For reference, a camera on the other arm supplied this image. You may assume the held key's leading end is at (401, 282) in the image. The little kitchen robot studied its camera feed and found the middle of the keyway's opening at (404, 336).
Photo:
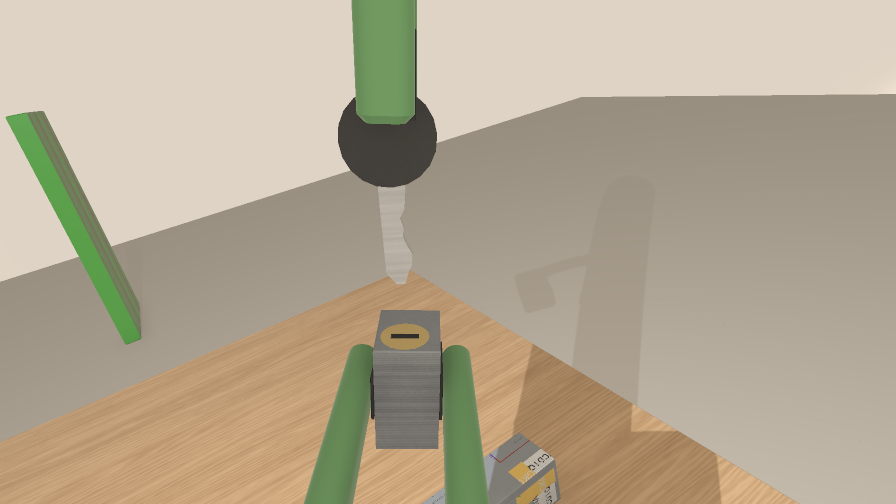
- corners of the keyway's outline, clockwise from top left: (391, 333), (419, 334), (418, 338), (390, 338)
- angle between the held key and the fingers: 7 degrees
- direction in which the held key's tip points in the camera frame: [0.06, 0.96, 0.29]
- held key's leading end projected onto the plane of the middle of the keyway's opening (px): (401, 334)

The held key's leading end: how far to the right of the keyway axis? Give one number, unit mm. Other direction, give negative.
-1

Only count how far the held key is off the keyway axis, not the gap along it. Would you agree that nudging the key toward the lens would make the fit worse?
No

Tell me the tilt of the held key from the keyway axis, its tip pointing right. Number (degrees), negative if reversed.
5

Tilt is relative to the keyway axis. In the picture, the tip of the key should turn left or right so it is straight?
left

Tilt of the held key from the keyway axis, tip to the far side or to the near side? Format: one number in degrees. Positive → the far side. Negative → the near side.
-6

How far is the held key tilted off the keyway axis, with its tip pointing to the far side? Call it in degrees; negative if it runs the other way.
-6
